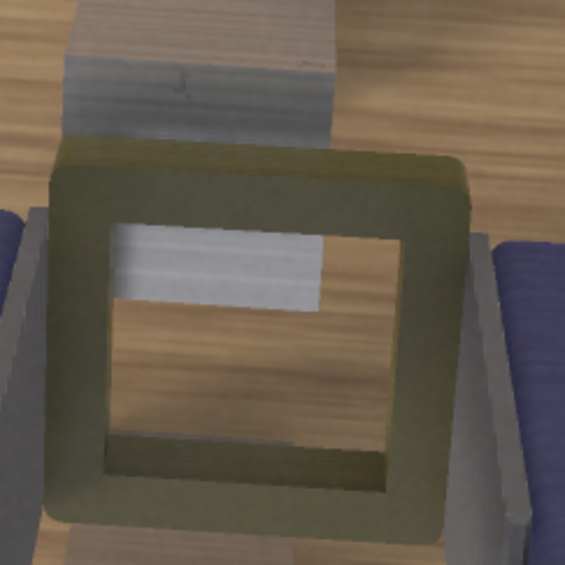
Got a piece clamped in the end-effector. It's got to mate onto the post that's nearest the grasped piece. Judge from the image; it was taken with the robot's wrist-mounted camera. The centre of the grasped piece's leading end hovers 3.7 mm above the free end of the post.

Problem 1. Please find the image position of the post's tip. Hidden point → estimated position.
(193, 185)

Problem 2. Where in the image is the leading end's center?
(252, 322)

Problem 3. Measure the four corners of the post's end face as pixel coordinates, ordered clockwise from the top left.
(64, 54), (335, 72), (318, 312), (56, 294)

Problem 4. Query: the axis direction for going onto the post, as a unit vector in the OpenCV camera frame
[0.05, -0.31, 0.95]

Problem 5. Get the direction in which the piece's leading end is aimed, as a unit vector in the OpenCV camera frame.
[0.05, -0.31, 0.95]

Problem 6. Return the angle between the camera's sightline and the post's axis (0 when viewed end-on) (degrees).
27.9

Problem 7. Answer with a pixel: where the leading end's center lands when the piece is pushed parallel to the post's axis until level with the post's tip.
(254, 292)

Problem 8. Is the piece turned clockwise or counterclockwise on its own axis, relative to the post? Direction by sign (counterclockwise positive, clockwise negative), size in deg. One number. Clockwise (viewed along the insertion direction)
0.5

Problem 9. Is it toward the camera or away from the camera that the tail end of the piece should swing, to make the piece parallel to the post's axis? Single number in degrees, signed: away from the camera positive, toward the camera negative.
0.0

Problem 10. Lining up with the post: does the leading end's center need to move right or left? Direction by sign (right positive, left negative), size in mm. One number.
-4.6

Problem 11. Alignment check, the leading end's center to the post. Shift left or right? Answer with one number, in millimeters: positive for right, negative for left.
-4.6

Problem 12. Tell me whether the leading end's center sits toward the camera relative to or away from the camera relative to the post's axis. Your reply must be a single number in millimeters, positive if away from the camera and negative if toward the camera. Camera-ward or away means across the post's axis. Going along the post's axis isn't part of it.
7.4

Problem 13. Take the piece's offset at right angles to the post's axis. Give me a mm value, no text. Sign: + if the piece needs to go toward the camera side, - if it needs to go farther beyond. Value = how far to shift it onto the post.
7.4
